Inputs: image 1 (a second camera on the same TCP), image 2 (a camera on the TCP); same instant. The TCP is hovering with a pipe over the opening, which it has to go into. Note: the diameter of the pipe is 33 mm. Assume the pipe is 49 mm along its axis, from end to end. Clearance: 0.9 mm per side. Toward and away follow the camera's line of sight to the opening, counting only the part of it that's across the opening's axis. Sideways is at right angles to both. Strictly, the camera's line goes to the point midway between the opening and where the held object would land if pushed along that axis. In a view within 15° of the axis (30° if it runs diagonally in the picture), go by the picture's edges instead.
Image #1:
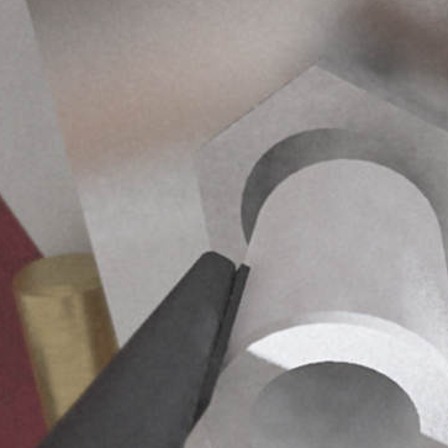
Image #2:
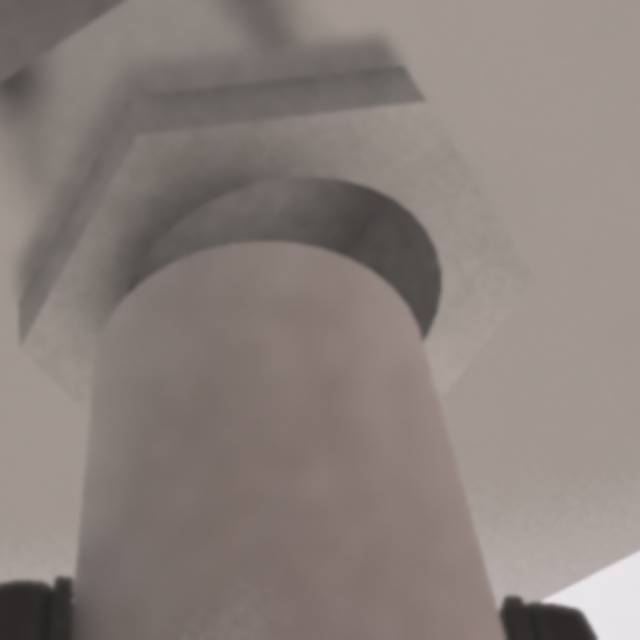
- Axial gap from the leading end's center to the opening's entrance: 8 mm
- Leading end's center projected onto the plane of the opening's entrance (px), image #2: (243, 319)
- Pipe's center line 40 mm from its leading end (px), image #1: (337, 387)
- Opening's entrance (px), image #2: (284, 313)
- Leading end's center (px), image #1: (347, 248)
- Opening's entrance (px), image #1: (332, 221)
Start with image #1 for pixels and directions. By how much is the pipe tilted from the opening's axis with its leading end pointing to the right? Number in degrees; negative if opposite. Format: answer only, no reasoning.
-8
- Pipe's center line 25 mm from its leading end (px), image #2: (278, 588)
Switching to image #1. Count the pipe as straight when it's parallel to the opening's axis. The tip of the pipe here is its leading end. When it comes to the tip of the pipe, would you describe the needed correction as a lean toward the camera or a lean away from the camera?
Away
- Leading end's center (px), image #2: (259, 374)
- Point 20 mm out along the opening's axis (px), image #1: (312, 265)
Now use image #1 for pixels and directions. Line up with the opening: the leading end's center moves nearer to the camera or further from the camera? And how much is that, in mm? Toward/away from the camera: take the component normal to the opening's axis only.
0 mm
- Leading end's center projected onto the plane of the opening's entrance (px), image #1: (354, 231)
